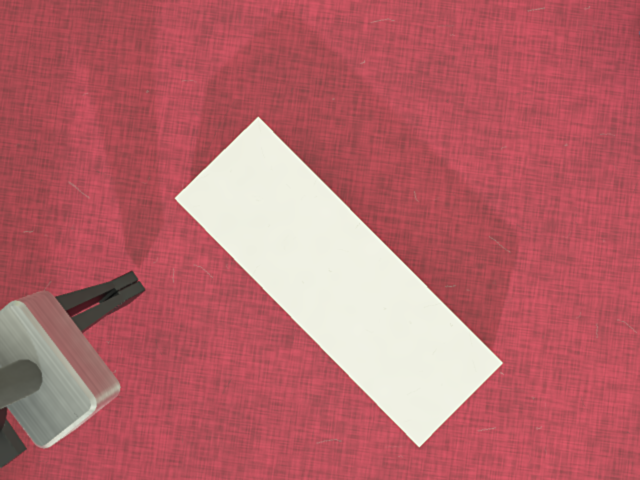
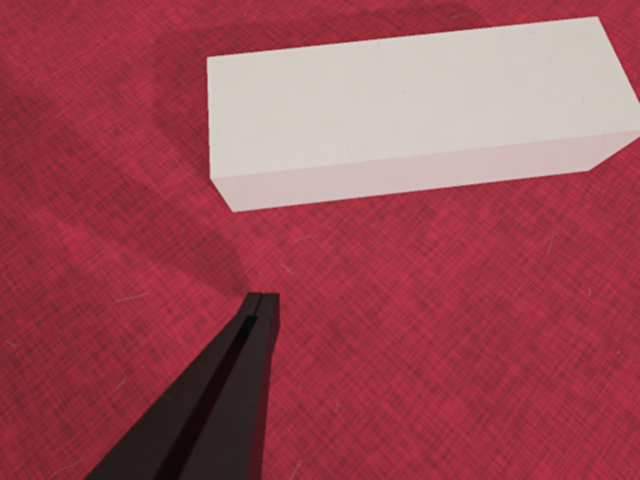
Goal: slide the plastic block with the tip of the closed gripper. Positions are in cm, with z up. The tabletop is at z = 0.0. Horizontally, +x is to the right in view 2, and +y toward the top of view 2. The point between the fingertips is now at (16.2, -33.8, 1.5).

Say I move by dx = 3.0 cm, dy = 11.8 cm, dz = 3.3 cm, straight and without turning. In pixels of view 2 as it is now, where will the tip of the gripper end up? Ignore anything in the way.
(332, 28)

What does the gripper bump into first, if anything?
The plastic block

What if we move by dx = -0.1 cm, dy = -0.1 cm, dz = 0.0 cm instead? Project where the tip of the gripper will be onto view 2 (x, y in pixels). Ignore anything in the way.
(260, 312)

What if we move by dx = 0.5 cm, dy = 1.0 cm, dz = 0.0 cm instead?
(275, 286)

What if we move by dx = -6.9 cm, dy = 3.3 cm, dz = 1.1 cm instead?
(102, 230)
